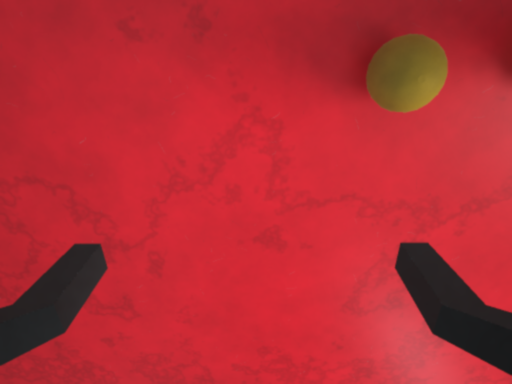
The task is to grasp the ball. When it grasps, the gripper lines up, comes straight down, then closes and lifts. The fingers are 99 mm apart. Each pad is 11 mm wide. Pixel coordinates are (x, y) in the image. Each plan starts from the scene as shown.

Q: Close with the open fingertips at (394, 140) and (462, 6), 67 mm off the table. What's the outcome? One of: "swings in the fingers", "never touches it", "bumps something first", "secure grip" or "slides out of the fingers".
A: never touches it

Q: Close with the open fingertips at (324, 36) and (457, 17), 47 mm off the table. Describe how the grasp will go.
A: The fingers miss it, and close on air.
